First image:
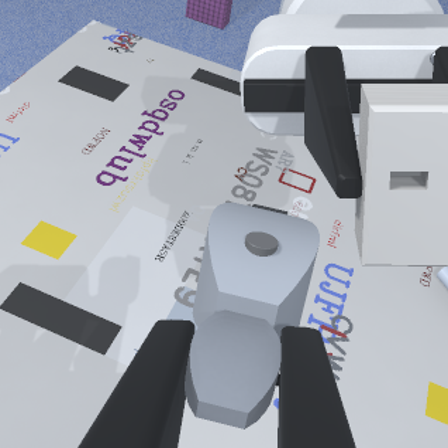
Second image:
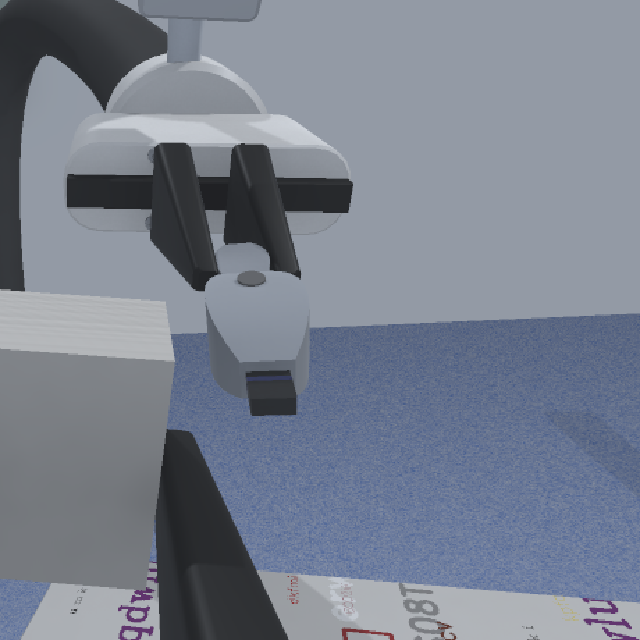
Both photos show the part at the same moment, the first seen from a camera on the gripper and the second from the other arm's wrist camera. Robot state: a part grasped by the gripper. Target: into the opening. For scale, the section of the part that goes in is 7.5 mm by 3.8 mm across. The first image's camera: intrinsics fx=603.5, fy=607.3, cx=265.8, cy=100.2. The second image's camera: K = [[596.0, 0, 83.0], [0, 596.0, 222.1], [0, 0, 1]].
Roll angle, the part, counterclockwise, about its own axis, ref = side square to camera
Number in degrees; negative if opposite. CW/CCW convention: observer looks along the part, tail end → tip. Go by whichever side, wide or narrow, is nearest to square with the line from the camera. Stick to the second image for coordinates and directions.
8

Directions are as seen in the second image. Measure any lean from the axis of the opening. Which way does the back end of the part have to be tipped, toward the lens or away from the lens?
Away from the lens

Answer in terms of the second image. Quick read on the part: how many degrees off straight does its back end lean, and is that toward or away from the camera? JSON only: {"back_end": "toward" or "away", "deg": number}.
{"back_end": "toward", "deg": 4}

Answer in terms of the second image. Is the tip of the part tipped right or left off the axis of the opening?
Left

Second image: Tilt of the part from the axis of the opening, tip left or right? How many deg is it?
Left, 5°

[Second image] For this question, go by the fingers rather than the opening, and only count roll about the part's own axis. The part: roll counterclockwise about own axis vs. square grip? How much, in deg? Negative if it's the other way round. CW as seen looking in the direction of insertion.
-9

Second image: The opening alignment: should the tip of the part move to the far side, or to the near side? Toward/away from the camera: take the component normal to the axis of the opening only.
Near side

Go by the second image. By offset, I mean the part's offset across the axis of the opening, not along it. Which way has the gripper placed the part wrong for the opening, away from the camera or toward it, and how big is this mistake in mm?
Away from the camera, 12.9 mm.

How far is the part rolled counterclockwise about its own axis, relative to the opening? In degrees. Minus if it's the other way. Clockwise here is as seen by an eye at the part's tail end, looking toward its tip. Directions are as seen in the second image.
-11
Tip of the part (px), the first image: (268, 215)
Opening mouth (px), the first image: (408, 180)
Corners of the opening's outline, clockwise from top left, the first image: (390, 171), (428, 171), (427, 190), (389, 189)
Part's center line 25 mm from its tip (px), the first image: (253, 278)
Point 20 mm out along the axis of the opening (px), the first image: (429, 230)
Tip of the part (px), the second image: (274, 407)
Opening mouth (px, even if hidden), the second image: (94, 388)
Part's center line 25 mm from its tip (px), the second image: (254, 320)
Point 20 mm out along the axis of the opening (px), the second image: (98, 322)
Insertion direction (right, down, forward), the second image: [-0.05, 0.36, -0.93]
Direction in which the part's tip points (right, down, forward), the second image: [-0.12, 0.43, -0.89]
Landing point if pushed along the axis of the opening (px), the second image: (283, 431)
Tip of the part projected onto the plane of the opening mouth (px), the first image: (269, 201)

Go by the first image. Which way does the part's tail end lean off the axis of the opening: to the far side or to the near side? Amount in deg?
Near side, 6°

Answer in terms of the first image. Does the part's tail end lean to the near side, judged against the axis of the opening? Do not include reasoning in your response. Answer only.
Yes
